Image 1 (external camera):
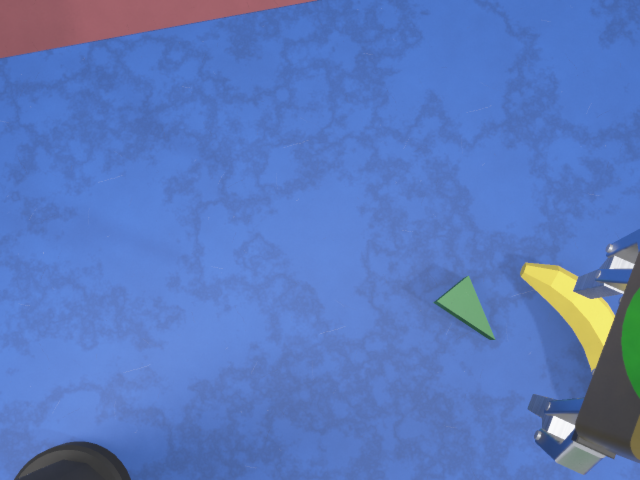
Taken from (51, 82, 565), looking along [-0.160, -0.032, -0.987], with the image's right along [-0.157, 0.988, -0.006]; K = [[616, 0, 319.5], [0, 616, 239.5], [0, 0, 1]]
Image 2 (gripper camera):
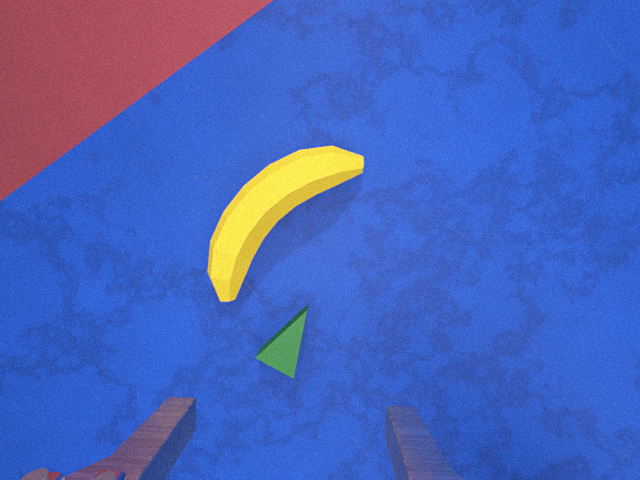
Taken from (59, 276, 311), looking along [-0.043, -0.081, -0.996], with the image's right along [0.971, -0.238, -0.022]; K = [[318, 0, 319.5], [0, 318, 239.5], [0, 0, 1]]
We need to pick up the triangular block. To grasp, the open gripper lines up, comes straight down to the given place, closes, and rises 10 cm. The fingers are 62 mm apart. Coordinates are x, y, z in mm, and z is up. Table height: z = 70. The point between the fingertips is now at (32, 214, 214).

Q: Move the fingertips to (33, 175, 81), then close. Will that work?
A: No.

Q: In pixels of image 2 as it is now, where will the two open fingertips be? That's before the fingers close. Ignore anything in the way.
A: (283, 349) and (365, 352)

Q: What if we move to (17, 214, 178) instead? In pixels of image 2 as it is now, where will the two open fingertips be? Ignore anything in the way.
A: (196, 370) and (337, 376)

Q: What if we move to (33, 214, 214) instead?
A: (200, 413) and (390, 421)

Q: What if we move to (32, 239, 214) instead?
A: (174, 343) and (368, 350)
